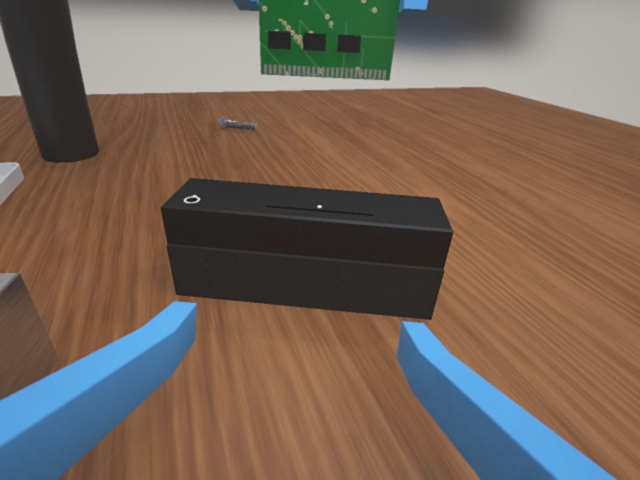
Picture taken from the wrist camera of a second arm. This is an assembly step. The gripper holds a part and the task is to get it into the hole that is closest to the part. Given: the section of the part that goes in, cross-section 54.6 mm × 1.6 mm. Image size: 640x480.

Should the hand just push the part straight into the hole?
No. Roll the part 7 degrees clockwise, as seen from its upper end. Then slide it straight in.
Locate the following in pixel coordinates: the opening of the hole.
(318, 210)
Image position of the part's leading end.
(325, 77)
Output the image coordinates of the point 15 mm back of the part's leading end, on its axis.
(327, 37)
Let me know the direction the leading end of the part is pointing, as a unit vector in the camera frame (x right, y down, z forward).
[-0.05, 0.85, 0.52]
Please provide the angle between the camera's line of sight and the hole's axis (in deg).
63
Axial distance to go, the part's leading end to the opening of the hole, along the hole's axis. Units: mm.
63 mm
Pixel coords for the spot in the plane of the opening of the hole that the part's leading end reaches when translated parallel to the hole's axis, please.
(318, 210)
